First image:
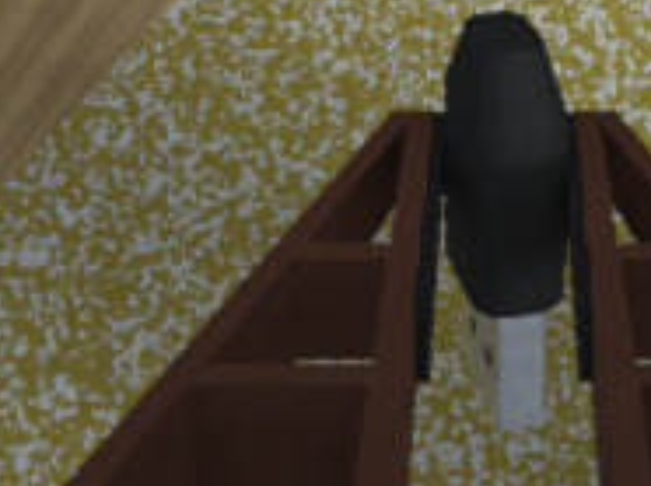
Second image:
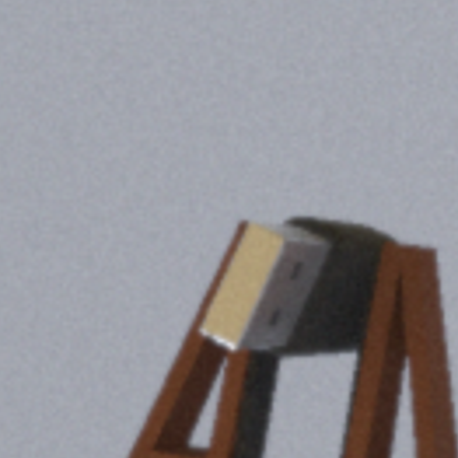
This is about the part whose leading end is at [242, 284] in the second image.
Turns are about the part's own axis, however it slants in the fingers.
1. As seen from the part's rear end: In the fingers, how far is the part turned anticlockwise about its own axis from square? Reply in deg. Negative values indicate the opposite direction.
16.0
